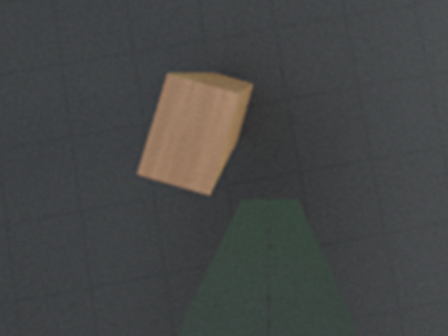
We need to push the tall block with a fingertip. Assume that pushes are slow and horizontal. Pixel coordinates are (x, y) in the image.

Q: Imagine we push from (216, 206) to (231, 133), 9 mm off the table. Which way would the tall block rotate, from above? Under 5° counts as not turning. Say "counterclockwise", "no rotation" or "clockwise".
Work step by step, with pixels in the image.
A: In the image, it goes mostly up.
The center of mass is at (211, 116). Projected to the push's height, it's at (222, 108).
The push's line passes right of the center of mass.
Pushing up, right of the center of mass, turns it counterclockwise.
Answer: counterclockwise
